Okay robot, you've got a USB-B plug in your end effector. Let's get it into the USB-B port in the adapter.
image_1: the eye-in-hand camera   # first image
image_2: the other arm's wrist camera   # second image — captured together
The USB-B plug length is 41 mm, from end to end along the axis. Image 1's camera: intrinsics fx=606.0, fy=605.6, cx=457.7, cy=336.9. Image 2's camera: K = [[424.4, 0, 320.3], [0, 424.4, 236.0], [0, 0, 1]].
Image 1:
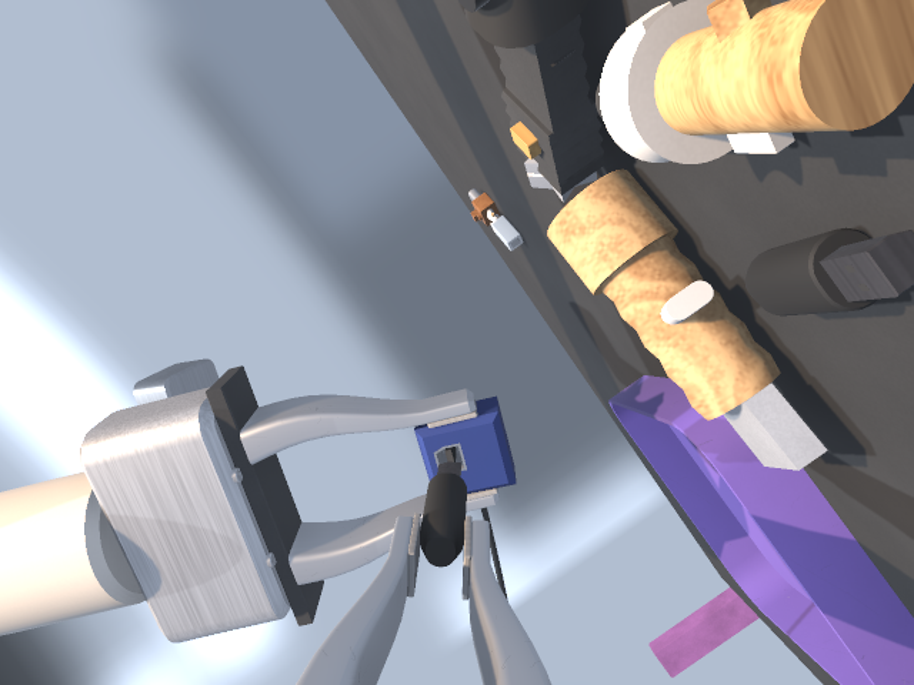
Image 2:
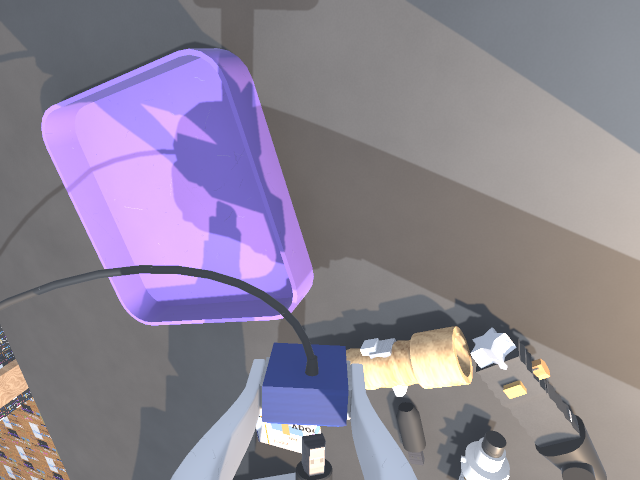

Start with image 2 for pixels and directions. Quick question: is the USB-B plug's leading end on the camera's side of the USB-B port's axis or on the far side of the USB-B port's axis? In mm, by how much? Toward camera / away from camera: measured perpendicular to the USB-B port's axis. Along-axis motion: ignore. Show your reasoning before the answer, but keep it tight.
Image 2: leading end at x=314, y=440, USB-B port at x=310, y=411
Image 1: leading end at x=449, y=472, USB-B port at x=449, y=459
Let g be the gap along the axis, d the offset away from image 2's camera, and s the offset to the right in image 2
s ≈ 2.1 mm
In image 2 it looks 9.8 mm out along the axis: 0.8 g - 0.6 d = 9.8
In image 1 it looks 0.4 mm across the axis (right is positive): 0.95 d - 0.32 s = 0.4
Solving: g = 13.1 mm, d = 1.1 mm
Answer: 1.1 mm to the far side
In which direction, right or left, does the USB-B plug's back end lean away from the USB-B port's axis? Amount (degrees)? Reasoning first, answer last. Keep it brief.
Leading end at x=314, y=440
10 mm back along its center line: x=314, y=463
If it were straight, that would be at x=313, y=463
The difference has a component of 0.4 px right
At about 2.66 px/mm, that's 0.4 / 2.66 = 0.2 mm
Its back end leans asin(0.2 / 10) = 1° that way, so its leading end points left
Answer: 1° right
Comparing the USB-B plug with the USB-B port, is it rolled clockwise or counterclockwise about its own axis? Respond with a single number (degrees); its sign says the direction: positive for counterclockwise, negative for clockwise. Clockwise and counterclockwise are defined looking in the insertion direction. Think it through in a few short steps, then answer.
Across its leading end, its midline runs from x=304, y=442 to x=325, y=439
Matched to the USB-B port, that would run from x=304, y=440 to x=325, y=441
So it's rolled about 17° clockwise
Answer: -17
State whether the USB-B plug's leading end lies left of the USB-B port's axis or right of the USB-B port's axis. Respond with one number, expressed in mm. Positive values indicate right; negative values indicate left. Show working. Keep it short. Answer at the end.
Leading end at x=314, y=440, USB-B port at x=310, y=411
Gap along the axis ≈ 13.0 mm
Pushed straight in, it lands at x=316, y=410
Its miss has a component of 5.9 px right
Scale that way ≈ 2.77 px/mm
Offset = 5.9 / 2.77 = 2.1 mm
Answer: +2.1
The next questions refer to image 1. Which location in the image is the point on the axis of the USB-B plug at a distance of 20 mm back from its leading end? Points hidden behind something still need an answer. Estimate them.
x=445, y=506
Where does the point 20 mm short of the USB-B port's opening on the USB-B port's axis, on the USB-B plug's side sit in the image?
x=446, y=490
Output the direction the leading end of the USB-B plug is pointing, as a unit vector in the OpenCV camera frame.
[0.04, -0.28, 0.96]
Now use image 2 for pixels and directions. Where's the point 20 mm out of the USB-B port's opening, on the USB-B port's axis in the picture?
x=308, y=458
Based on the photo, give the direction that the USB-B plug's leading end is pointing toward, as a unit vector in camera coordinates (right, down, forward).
[0.03, -0.97, -0.24]
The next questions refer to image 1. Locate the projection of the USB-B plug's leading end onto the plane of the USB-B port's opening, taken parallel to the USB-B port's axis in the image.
x=451, y=453
